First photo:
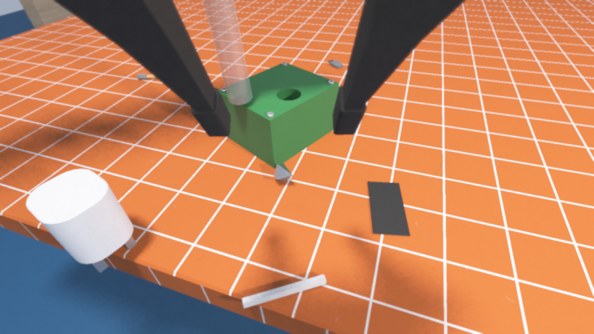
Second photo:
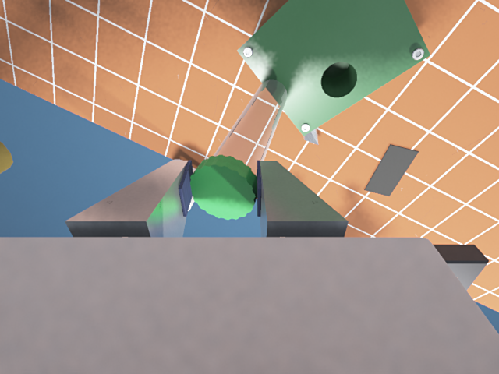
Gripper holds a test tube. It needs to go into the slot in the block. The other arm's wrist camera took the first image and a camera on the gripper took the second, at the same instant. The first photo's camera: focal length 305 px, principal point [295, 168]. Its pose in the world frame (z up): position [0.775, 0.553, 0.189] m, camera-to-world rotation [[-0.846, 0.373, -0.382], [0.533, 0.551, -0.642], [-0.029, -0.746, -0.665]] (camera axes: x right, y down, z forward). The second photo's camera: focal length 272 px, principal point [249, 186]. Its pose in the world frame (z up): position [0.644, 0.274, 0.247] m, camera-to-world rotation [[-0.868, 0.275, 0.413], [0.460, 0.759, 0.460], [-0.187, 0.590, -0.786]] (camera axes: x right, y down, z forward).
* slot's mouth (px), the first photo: [288, 94]
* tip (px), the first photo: [240, 99]
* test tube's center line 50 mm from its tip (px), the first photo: [227, 42]
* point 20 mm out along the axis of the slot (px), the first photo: [287, 73]
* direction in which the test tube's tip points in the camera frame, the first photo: [0.08, 0.73, 0.68]
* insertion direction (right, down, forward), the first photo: [0.03, 0.75, 0.67]
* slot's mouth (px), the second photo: [338, 80]
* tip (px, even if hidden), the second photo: [272, 94]
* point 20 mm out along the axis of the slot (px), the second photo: [341, 89]
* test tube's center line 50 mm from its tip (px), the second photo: [256, 124]
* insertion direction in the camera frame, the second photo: [0.19, -0.59, 0.79]
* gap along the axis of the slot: 3.8 mm
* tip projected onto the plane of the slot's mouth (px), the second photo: [273, 93]
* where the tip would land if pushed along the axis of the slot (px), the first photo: [241, 103]
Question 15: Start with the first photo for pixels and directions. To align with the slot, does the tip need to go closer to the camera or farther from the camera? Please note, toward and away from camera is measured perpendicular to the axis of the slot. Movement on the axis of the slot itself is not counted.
farther
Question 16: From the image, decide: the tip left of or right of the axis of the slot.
left
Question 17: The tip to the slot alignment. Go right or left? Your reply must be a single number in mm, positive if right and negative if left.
+43.5
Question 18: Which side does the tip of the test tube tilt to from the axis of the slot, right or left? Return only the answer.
right
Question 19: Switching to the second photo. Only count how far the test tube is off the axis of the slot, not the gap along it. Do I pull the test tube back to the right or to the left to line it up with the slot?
right
